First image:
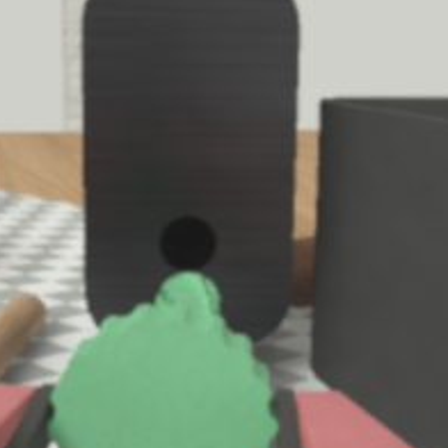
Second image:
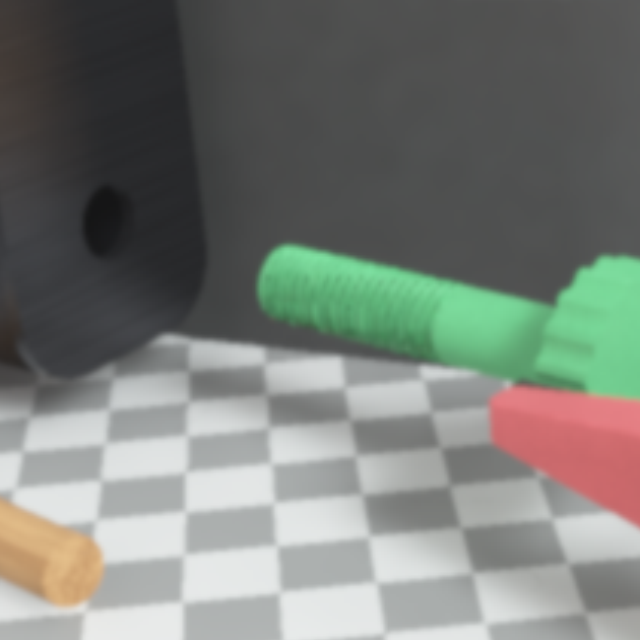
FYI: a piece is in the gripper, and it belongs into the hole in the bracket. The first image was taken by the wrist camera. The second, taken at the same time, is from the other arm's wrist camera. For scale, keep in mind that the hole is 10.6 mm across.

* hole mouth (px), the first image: (188, 244)
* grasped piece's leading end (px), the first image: (188, 302)
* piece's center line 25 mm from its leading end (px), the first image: (179, 347)
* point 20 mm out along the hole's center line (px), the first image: (192, 267)
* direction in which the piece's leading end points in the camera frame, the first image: [0.00, -0.22, 0.98]
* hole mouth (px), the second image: (108, 222)
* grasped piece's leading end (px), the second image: (283, 282)
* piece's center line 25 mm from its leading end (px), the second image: (431, 319)
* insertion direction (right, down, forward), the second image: [-0.82, -0.25, 0.52]
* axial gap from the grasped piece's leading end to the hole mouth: 31.6 mm
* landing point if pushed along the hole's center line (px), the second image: (106, 246)
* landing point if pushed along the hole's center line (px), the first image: (182, 261)
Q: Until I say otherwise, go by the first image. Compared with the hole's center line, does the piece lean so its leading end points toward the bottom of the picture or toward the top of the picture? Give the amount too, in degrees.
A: 0 degrees
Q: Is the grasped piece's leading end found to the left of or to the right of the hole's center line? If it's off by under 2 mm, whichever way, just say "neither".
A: neither
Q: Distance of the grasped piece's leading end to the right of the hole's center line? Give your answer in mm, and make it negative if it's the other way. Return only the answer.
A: -1.1
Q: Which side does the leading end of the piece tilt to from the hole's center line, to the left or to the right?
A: right
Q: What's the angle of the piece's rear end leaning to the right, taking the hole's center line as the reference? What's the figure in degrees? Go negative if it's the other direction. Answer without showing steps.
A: -5
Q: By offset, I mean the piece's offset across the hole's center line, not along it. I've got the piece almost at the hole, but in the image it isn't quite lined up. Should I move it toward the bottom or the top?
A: top
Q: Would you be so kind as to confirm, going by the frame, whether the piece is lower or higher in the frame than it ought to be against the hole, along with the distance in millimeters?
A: Lower, 3.2 mm
